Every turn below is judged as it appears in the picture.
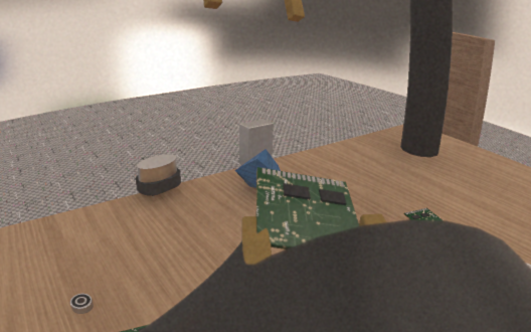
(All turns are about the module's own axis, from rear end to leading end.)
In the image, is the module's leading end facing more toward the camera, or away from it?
Away
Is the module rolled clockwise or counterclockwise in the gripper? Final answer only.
Clockwise
